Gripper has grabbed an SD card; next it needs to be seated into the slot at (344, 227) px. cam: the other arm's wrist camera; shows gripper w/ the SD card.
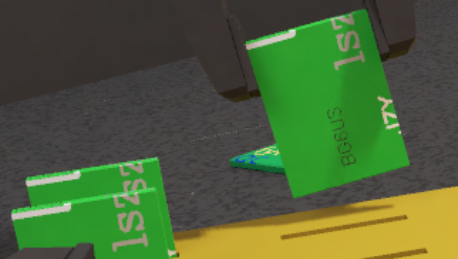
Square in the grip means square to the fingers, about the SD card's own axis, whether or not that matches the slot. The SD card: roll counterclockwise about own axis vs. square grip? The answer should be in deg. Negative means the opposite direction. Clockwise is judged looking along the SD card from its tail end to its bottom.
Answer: 0
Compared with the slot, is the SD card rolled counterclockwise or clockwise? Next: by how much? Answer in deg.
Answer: clockwise, 3 degrees
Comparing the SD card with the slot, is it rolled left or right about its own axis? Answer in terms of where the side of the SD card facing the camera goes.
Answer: left
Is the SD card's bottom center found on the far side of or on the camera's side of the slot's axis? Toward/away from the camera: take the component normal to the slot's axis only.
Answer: far side
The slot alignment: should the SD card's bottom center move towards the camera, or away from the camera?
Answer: towards
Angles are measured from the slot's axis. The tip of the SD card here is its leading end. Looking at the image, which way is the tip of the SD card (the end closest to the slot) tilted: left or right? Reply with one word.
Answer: right
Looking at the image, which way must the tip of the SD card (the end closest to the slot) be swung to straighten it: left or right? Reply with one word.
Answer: left
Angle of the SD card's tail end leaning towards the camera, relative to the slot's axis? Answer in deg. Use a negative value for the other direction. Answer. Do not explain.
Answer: 1
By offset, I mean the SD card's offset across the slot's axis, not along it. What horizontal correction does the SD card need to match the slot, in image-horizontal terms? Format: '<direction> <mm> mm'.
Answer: left 3 mm
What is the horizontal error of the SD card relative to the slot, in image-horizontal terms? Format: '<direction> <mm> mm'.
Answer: right 3 mm
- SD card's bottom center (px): (351, 181)
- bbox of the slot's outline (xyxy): [280, 214, 408, 240]
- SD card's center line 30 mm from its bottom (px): (308, 35)
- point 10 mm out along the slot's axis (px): (337, 178)
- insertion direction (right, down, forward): [0.11, 0.94, 0.33]
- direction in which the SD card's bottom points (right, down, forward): [0.24, 0.91, 0.35]
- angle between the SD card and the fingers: 16 degrees
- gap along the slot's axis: 7 mm
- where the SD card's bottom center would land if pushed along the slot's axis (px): (356, 214)
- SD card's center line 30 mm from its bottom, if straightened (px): (330, 31)
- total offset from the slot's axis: 8 mm
